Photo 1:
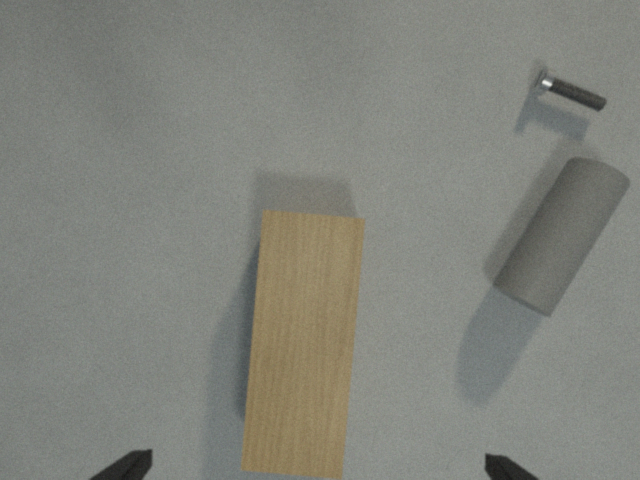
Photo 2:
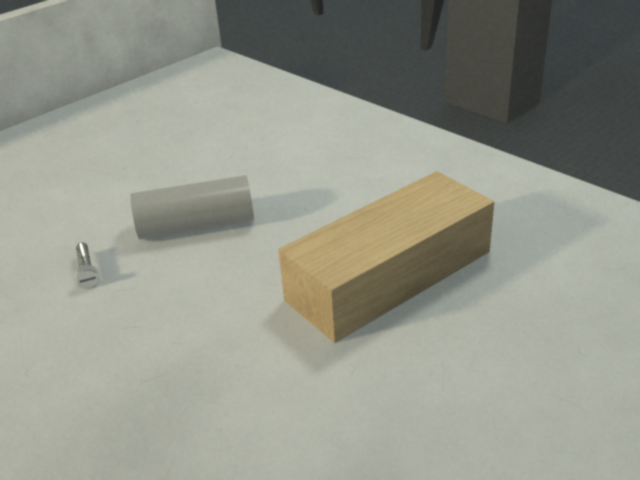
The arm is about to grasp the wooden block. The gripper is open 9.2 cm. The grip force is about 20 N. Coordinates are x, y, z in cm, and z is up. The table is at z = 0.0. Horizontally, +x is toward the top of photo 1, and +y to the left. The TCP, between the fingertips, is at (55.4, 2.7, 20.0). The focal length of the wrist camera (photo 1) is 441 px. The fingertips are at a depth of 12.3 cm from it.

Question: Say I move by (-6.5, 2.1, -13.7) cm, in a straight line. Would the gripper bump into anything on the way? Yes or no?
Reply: No

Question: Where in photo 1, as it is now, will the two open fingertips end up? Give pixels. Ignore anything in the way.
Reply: (207, 447) and (362, 449)

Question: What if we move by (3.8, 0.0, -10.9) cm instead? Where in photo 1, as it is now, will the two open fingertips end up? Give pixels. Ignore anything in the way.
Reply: (231, 279) and (407, 281)
